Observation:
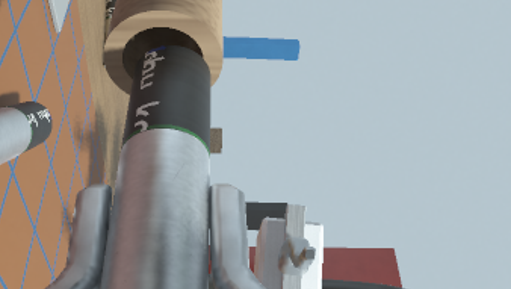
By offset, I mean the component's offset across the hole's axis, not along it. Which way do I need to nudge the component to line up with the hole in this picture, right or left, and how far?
Left, 2.6 mm
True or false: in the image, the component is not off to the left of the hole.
True
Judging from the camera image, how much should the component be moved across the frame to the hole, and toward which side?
2.6 mm toward the left
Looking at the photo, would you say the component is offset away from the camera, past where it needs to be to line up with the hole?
Yes
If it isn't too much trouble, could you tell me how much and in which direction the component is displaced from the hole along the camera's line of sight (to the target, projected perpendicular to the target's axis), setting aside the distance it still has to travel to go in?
3.7 mm away from the camera
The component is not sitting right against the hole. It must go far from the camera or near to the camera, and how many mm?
Near to the camera, by 3.7 mm.
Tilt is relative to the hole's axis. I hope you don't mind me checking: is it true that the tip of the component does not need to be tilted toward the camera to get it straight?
No
